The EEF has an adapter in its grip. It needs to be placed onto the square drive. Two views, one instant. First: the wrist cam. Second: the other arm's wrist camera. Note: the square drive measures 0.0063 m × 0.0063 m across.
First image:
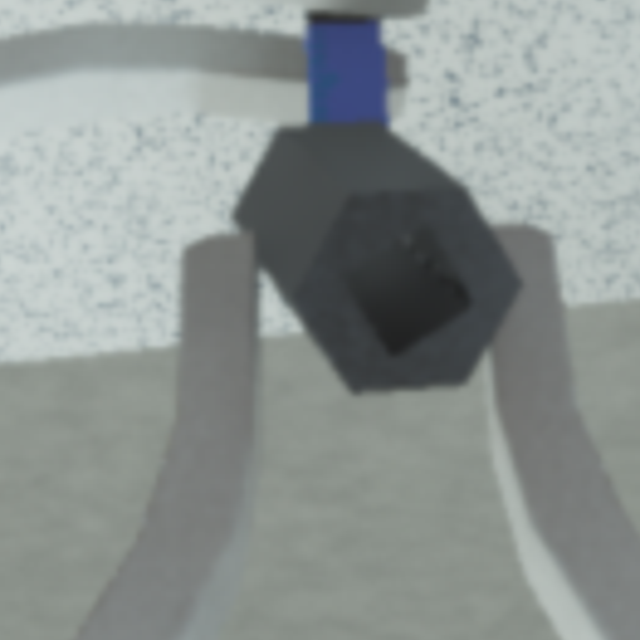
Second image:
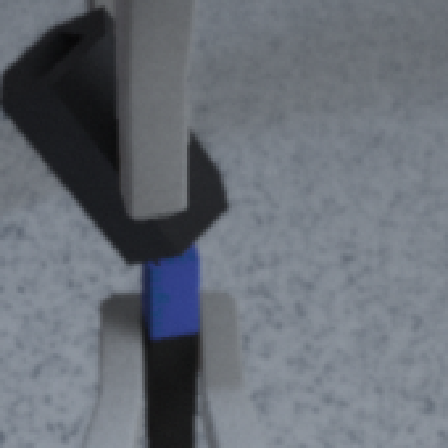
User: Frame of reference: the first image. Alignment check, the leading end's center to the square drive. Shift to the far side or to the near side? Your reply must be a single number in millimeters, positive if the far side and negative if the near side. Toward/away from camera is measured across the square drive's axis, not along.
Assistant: -0.4
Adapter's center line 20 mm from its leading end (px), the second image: (78, 90)
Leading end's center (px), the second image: (176, 220)

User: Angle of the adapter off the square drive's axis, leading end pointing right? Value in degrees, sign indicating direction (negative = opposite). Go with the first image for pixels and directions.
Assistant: -11.9

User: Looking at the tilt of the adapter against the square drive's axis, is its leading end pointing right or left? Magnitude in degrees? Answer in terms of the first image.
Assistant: Left, 11.9°
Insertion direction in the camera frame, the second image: [0.02, 0.70, 0.71]
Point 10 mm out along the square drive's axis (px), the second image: (169, 180)
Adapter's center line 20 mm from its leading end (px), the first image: (391, 273)
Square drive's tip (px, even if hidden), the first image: (350, 156)
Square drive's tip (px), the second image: (169, 246)

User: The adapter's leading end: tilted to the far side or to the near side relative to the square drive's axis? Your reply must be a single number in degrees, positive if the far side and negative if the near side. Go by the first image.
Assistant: +30.6
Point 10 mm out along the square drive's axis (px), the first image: (354, 246)
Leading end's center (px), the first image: (329, 209)
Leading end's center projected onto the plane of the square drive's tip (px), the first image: (327, 161)

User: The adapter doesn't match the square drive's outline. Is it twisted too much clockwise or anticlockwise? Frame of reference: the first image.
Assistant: anticlockwise

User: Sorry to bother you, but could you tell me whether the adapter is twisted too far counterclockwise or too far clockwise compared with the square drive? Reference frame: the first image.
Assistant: Counterclockwise
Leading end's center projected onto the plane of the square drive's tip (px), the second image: (176, 255)
